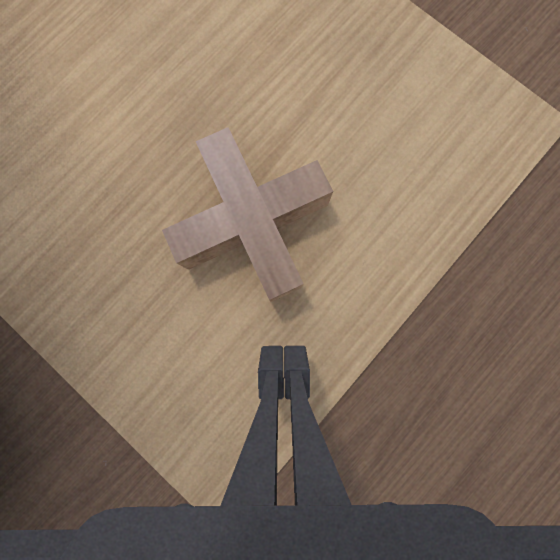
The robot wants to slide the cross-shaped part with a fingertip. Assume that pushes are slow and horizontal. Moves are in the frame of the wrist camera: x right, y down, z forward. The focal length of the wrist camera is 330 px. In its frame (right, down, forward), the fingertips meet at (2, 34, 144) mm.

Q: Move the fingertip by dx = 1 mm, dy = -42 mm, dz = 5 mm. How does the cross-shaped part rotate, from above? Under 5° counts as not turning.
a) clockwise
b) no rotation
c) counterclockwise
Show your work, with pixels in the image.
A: The push goes from (283, 359) to (286, 263).
In the image, it goes mostly up.
The center of mass is at (250, 217).
The push's line passes right of the center of mass.
Pushing up, right of the center of mass, turns it counterclockwise.
Answer: c
